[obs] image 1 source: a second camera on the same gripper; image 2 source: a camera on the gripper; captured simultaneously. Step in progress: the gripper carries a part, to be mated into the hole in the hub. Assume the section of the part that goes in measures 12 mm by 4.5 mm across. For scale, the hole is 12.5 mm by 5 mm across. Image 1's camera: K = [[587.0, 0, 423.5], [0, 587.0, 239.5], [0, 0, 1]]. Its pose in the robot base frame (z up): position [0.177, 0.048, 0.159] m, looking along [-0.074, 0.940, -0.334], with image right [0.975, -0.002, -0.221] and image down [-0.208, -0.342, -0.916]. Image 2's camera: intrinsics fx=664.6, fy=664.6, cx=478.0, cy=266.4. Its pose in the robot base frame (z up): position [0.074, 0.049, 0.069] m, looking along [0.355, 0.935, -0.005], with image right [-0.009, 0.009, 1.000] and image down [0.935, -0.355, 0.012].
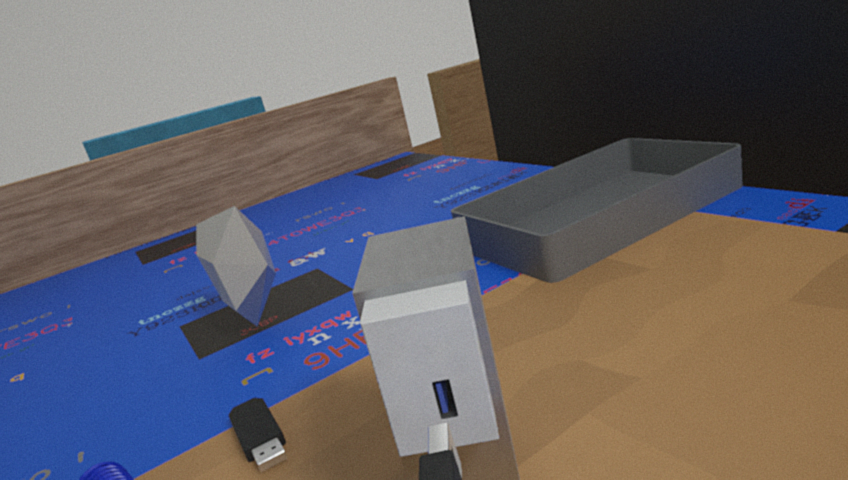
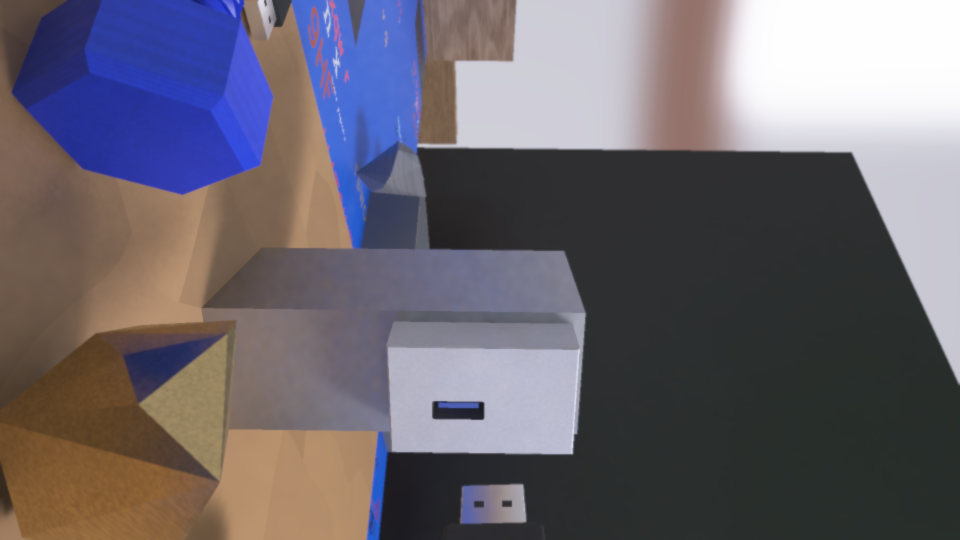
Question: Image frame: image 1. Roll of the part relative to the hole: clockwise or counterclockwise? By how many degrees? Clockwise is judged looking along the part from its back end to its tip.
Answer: Counterclockwise, 3 degrees
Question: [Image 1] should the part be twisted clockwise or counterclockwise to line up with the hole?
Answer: clockwise
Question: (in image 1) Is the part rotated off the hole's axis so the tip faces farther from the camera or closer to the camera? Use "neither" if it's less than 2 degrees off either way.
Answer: neither
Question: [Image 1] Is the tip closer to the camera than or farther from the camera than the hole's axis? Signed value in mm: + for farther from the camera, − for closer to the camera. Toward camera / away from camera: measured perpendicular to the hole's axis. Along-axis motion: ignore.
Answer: -8.0
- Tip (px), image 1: (444, 445)
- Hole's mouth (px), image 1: (445, 399)
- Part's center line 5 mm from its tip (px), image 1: (445, 460)
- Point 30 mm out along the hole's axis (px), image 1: (448, 478)
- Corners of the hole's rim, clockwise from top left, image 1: (431, 382), (449, 378), (458, 416), (441, 419)
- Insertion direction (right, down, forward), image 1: [0.01, -0.34, 0.94]
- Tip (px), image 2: (492, 493)
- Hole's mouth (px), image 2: (458, 410)
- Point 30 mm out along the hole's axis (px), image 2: (452, 494)
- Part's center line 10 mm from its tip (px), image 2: (493, 529)
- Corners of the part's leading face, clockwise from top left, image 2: (462, 485), (523, 483), (523, 502), (463, 503)
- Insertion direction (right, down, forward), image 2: [0.01, -0.34, 0.94]
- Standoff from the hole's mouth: 28.4 mm
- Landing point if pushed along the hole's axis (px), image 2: (491, 414)
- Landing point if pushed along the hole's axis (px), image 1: (442, 374)
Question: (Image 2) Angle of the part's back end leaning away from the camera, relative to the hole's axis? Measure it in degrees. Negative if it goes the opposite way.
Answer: 0
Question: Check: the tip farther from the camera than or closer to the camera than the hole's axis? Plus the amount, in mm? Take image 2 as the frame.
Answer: Farther, 0.8 mm
